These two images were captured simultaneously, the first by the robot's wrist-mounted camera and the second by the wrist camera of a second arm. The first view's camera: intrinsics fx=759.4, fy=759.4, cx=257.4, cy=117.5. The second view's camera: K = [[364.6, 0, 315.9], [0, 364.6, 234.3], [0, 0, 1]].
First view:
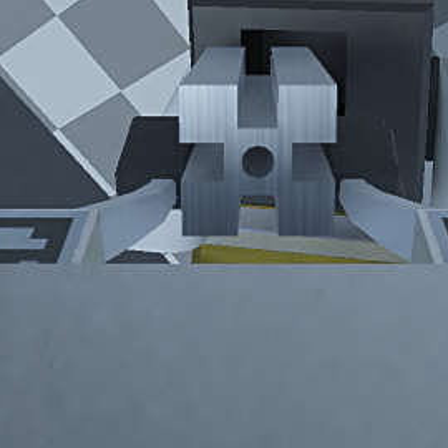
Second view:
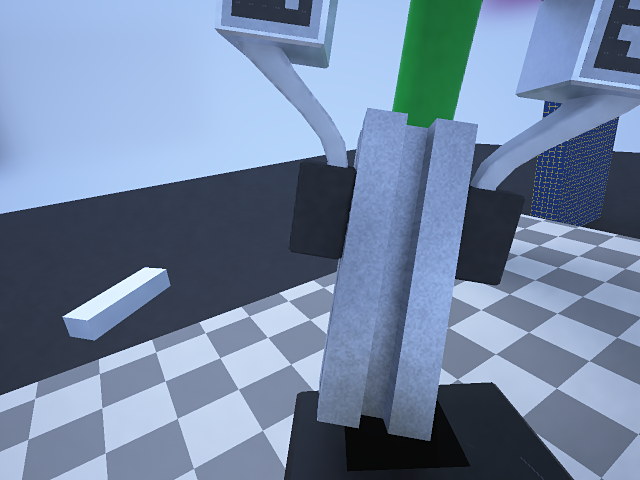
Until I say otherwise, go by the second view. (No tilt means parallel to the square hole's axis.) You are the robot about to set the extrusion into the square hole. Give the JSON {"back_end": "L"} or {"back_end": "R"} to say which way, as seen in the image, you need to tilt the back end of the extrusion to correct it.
{"back_end": "L"}

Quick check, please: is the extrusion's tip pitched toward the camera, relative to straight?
Yes

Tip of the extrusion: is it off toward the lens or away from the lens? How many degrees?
Toward the lens, 11°

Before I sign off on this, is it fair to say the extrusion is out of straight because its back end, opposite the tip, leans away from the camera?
Yes

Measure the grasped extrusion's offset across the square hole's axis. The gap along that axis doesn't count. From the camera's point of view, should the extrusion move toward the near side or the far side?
Toward the far side.

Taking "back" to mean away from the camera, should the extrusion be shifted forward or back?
back

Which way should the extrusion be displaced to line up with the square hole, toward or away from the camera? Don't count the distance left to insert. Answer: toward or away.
away

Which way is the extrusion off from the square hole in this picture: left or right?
left

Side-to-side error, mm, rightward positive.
-5.9 mm

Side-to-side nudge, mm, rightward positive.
5.9 mm
